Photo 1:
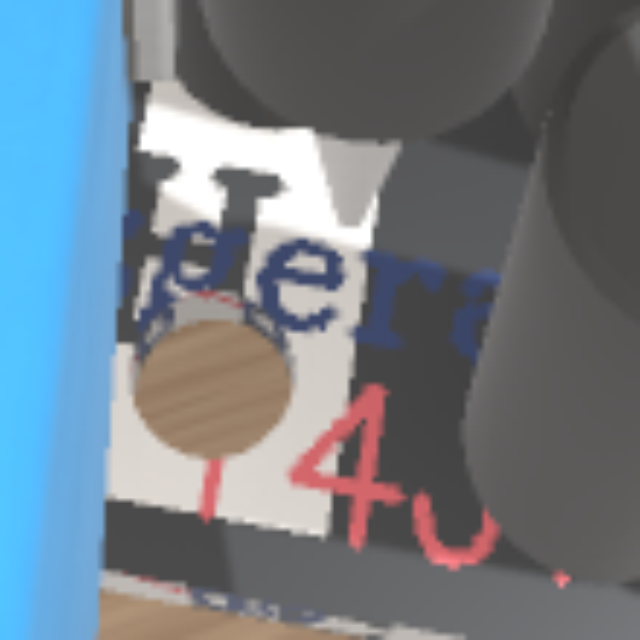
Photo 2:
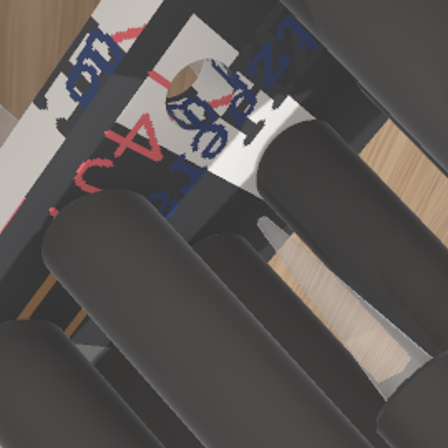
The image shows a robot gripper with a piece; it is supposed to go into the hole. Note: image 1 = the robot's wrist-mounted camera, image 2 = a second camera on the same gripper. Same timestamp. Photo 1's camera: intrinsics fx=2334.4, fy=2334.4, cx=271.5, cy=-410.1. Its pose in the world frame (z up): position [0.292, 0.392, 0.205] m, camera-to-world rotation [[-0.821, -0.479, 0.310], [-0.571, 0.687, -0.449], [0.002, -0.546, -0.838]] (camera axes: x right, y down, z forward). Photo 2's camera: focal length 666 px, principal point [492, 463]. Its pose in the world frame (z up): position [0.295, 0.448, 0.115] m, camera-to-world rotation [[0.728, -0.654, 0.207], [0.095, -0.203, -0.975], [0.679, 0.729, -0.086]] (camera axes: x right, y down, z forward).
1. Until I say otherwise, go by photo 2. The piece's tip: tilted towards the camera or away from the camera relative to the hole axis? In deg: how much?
0°
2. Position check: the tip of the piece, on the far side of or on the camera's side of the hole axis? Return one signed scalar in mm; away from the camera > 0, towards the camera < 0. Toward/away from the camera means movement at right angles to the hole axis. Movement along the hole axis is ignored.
9
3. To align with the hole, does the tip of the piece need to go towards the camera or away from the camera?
Towards
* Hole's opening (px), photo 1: [212, 373]
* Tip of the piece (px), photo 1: [350, 213]
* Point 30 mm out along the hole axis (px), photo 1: [202, 239]
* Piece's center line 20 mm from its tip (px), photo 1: [361, 102]
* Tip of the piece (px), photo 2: [262, 221]
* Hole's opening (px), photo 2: [200, 95]
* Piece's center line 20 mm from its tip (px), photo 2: [344, 309]
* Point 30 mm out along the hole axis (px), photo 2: [333, 236]
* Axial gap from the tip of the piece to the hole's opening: 15 mm
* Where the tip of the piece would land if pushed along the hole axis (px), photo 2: [202, 157]
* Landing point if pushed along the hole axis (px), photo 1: [344, 280]
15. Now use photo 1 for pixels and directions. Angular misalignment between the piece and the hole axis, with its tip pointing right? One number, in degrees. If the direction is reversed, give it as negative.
0
